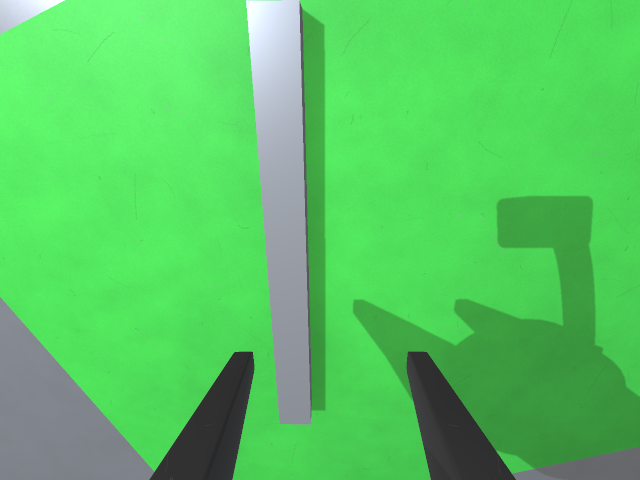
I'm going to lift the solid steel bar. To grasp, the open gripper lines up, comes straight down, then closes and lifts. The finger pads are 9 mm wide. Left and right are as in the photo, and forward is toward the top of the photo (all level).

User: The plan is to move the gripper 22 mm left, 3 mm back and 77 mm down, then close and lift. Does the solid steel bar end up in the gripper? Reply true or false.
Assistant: true

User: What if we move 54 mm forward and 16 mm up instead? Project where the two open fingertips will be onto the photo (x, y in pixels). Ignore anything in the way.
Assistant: [223, 230] and [444, 228]

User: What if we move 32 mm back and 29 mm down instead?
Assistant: [271, 368] and [386, 368]

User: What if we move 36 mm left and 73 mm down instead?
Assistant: [211, 258] and [309, 257]

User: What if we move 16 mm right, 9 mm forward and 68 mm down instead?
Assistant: [309, 248] and [412, 247]

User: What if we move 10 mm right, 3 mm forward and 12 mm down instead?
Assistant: [287, 328] and [430, 327]

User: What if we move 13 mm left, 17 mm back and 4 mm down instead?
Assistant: [224, 386] and [364, 386]
